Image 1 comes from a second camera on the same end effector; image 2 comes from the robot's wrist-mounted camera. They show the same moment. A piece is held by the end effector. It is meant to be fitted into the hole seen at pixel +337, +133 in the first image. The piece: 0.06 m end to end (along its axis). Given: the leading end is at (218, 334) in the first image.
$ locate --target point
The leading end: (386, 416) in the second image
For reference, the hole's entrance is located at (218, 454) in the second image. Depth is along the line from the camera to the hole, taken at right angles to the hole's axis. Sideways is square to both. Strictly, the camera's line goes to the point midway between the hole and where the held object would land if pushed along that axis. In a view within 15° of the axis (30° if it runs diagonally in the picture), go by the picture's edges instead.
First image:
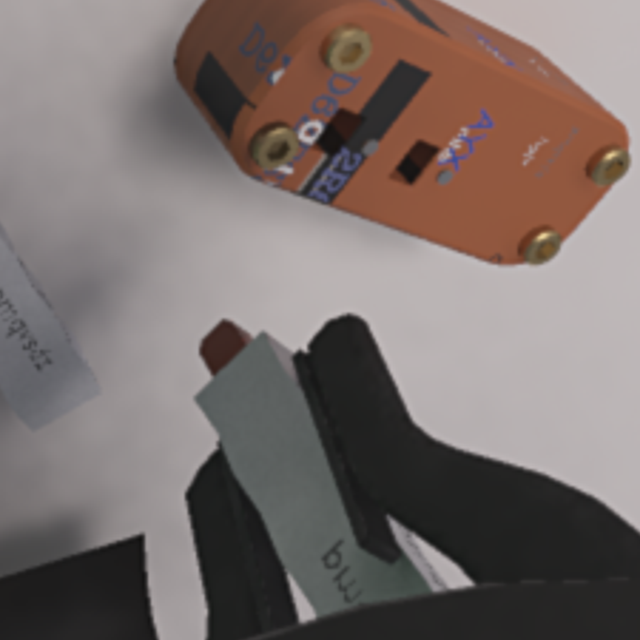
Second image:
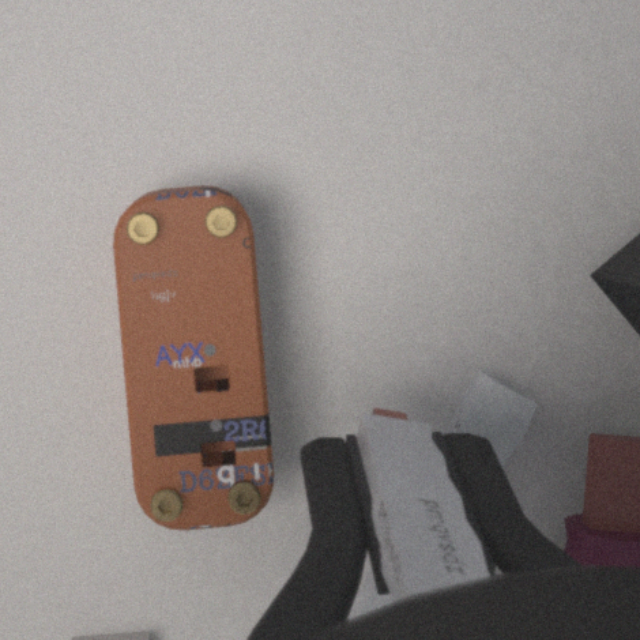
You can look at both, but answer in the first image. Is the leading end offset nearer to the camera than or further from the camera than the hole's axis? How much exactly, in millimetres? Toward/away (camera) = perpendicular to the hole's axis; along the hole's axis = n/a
16.7 mm further
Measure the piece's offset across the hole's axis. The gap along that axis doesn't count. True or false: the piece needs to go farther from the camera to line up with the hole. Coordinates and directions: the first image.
False
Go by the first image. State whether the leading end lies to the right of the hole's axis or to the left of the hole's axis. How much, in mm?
24.3 mm left
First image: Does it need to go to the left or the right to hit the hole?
right
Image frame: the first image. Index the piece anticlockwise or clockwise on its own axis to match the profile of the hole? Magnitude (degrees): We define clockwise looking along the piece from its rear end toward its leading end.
13.9° anticlockwise
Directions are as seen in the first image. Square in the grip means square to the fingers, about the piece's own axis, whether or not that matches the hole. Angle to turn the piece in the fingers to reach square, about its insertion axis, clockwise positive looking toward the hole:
-10.4°
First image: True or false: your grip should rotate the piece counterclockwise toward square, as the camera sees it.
True
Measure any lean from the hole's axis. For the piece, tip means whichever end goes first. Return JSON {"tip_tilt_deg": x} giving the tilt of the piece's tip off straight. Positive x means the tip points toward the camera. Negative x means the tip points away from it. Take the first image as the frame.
{"tip_tilt_deg": -7.2}
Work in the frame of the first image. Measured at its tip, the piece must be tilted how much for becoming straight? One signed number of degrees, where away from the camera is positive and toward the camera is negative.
-7.2°
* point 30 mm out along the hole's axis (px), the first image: (500, 326)
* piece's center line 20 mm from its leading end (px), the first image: (292, 455)
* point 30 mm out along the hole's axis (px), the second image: (222, 530)
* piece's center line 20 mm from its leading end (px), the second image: (404, 472)
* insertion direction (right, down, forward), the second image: [-0.02, -0.01, 1.00]
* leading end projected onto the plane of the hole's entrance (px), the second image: (385, 416)
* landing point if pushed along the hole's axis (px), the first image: (217, 331)
